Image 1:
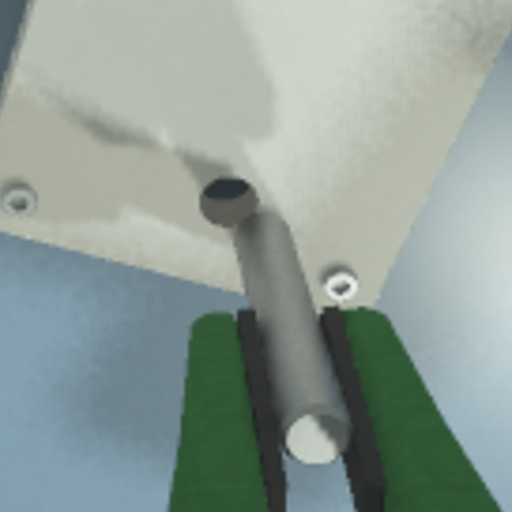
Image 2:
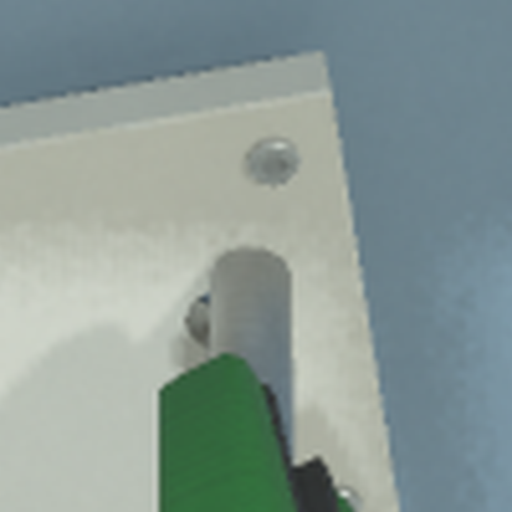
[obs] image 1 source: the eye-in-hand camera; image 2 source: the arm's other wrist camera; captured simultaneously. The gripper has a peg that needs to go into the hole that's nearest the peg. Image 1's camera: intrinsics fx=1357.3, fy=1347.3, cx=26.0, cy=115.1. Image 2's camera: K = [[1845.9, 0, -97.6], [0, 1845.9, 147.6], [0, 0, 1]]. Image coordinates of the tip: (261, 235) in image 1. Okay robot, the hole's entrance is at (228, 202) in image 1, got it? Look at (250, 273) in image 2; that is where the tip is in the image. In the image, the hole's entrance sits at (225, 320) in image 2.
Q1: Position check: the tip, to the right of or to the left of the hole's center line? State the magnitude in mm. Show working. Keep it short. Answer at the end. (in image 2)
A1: Tip at (250, 273), hole at (225, 320)
Gap along the axis ≈ 0.4 mm
Pushed straight in, it lands at (250, 270)
Its miss has a component of 30.1 px to the right
Scale that way ≈ 11.54 px/mm
Offset = 30.1 / 11.54 = 2.6 mm
Final answer: 2.6 mm right

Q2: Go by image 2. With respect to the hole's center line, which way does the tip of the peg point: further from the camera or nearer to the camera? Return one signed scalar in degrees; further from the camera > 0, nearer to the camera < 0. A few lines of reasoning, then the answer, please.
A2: Tip at (250, 273)
10 mm back along its center line: (250, 351)
If it were straight, that would be at (259, 348)
The difference has a component of 2.0 px further from the camera
At about 9.21 px/mm, that's 2.0 / 9.21 = 0.2 mm
Its tail end leans asin(0.2 / 10) = 1° that way, so its tip points nearer to the camera
Final answer: -1

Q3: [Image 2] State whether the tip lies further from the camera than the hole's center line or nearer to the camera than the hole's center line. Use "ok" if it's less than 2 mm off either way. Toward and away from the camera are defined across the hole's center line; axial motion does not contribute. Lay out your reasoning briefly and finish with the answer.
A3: Image 2: tip at (250, 273), hole at (225, 320)
Image 1: tip at (261, 235), hole at (228, 202)
Let g be the gap along the axis, d the offset away from image 2's camera, and s the offset to the right in image 2
s ≈ 2.6 mm
In image 2 it looks -3.9 mm out along the axis: 0.64 g + 0.76 d - 0.01 s = -3.9
In image 1 it looks 4.5 mm out along the axis: 0.52 g - 0.46 d + 0.72 s = 4.5
Solving: g = 0.3 mm, d = -5.4 mm
Final answer: Nearer
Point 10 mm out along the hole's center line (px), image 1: (237, 248)
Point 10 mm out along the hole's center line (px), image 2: (232, 396)
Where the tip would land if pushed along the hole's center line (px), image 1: (261, 233)
